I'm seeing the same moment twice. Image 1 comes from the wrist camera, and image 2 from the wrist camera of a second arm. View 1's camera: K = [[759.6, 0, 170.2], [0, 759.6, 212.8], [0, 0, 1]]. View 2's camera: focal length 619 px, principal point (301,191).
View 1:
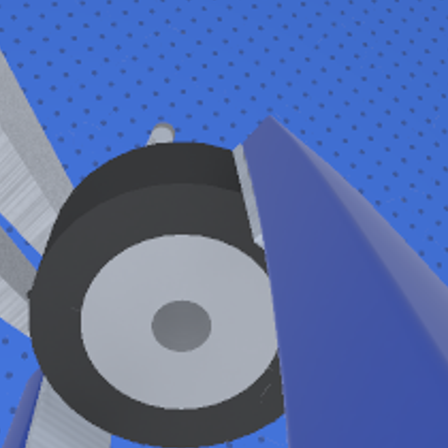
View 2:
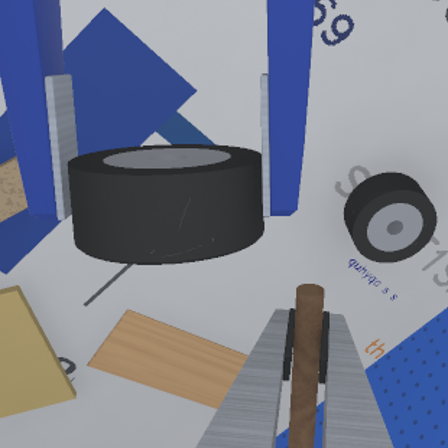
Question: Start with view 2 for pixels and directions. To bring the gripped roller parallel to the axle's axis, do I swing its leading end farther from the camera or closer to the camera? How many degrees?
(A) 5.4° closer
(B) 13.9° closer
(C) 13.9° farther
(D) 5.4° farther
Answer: D
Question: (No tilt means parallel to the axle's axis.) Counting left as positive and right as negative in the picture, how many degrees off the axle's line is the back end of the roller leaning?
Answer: 2.7°
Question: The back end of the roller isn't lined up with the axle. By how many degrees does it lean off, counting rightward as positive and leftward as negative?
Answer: -2.7°
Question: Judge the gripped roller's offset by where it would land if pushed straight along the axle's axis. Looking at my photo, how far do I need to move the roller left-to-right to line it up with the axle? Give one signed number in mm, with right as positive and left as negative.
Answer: +33.1 mm
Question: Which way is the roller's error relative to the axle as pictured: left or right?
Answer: Left
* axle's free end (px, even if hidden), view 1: (75,349)
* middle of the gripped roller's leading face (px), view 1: (180,266)
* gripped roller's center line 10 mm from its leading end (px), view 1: (180,296)
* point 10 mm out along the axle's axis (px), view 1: (63,379)
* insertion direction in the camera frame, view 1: [0.10, -0.37, 0.92]
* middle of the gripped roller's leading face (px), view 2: (172,235)
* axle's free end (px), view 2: (310,289)
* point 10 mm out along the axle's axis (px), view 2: (312,251)
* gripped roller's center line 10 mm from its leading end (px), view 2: (170,194)
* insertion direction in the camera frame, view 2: [-0.05, 0.95, 0.30]
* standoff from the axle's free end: 12.9 mm
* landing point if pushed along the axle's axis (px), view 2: (172,285)
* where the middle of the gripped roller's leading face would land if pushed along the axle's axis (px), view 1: (186,234)
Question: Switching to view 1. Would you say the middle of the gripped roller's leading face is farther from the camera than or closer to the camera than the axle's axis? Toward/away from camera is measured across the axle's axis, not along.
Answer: closer
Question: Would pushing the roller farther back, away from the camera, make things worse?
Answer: No
